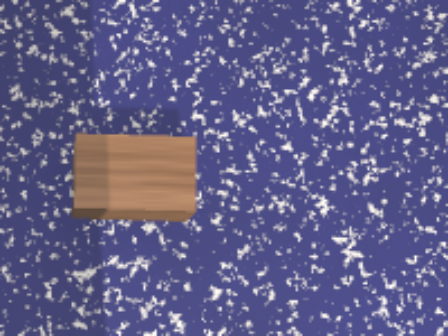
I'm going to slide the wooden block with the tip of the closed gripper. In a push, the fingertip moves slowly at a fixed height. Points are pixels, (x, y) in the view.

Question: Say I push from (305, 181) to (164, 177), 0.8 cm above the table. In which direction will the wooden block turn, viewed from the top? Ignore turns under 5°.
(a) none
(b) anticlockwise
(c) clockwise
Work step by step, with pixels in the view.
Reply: In the view, it goes mostly left.
The center of mass is at (132, 178).
The push's line passes through the center of mass.
Pushing left, through the center of mass, slides it with almost no turn.
Answer: a
